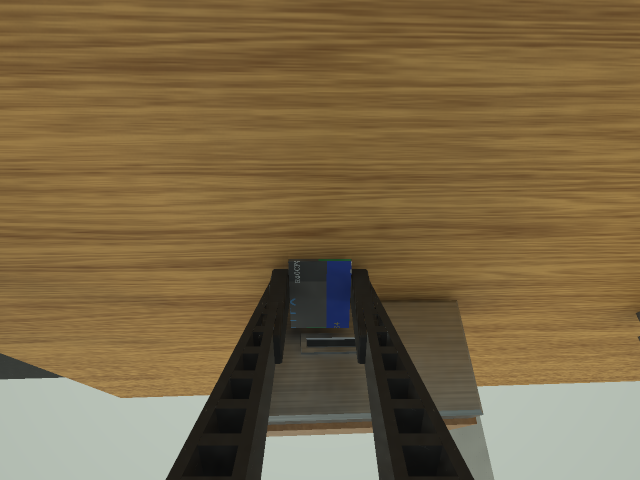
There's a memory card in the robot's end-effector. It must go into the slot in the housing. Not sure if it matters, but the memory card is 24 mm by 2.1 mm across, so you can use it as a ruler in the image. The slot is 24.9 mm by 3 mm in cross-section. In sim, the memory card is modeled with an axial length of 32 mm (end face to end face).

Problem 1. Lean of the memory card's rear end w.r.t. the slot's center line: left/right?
left

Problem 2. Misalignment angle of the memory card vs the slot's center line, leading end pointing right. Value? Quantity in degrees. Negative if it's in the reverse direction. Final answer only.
14.6

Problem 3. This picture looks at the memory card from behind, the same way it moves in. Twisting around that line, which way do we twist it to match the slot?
Counterclockwise.

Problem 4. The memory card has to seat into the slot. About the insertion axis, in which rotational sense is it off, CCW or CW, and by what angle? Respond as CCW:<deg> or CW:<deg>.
CW:3.6

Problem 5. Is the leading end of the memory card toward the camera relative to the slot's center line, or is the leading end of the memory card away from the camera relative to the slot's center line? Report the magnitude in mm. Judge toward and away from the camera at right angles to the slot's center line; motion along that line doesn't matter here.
away, 1 mm

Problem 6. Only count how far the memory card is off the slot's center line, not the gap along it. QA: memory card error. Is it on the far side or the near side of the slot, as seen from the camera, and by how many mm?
Far side, 1 mm

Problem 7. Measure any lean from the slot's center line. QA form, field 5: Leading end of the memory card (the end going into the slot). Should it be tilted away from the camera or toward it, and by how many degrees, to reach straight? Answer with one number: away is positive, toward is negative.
29.8°

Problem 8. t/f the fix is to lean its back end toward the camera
true
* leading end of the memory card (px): (320, 326)
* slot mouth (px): (335, 342)
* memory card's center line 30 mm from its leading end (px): (320, 264)
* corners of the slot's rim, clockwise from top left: (307, 339), (363, 338), (364, 345), (307, 346)
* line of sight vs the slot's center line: 17.2 degrees
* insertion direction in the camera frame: [-0.09, 0.51, 0.86]
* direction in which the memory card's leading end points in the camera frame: [0.00, 0.89, 0.45]
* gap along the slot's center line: 10 mm
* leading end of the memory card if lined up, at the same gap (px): (338, 335)
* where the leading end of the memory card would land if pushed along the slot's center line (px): (318, 333)
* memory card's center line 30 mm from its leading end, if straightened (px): (327, 299)
